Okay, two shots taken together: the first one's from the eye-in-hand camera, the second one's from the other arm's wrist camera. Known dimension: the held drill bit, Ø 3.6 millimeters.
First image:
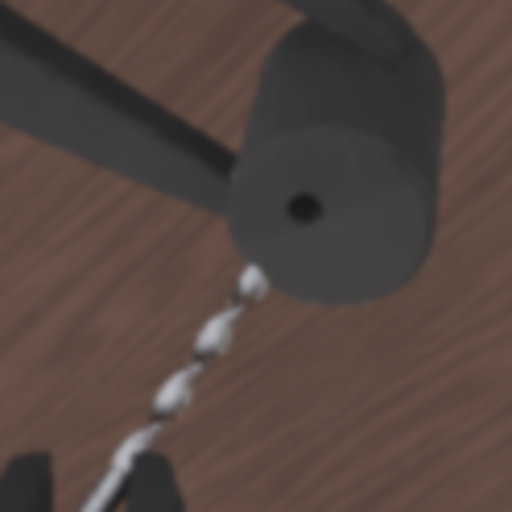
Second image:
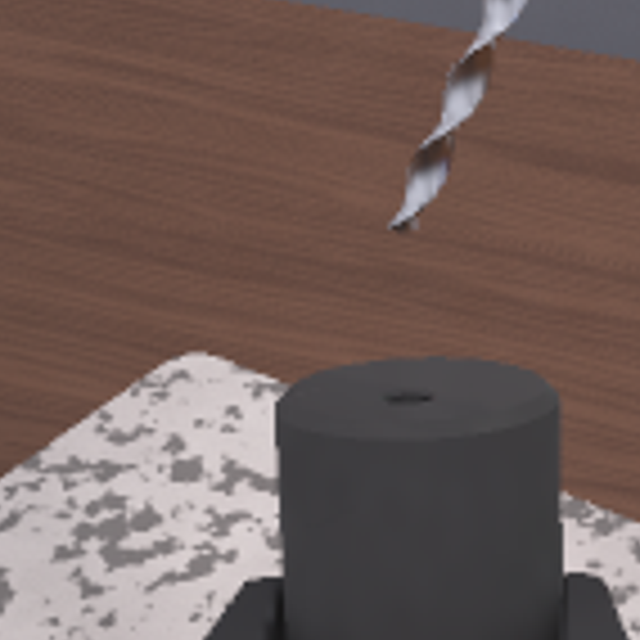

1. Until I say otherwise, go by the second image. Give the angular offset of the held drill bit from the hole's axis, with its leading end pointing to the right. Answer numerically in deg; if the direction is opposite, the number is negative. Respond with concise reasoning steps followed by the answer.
Leading end at (402, 226)
20 mm back along its center line: (488, 36)
If it were straight, that would be at (395, 6)
The difference has a component of 90.5 px to the right
At about 11.35 px/mm, that's 90.5 / 11.35 = 8.0 mm
Its rear end leans asin(8.0 / 20) = 24° that way, so its leading end points to the left
=> -24
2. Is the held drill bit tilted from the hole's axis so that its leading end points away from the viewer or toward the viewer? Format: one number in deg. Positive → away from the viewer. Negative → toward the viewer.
18
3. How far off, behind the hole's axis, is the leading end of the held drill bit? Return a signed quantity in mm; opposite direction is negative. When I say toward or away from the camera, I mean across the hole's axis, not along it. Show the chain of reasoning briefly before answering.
The second image: leading end at (402, 226), hole at (407, 396)
The first image: leading end at (259, 276), hole at (304, 209)
Let g be the gap along the axis, d the offset away from the second image's camera, and s the offset to the right in the second image
s ≈ 0.1 mm
In the second image it looks 15.6 mm out along the axis: 0.97 g + 0.25 d = 15.6
In the first image it looks -3.8 mm across the axis (right is positive): 0.99 d - 0.14 s = -3.8
Solving: g = 17.1 mm, d = -3.8 mm
=> -3.8
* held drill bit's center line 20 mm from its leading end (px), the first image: (172, 400)
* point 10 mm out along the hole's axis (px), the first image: (296, 252)
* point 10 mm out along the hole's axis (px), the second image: (404, 294)
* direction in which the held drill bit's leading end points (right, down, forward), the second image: [-0.42, 0.81, 0.41]
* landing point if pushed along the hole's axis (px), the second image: (409, 406)
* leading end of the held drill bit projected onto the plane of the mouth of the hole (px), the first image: (276, 201)
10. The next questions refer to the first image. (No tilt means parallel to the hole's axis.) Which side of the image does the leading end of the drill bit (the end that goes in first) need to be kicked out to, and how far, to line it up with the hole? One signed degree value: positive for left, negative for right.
19°
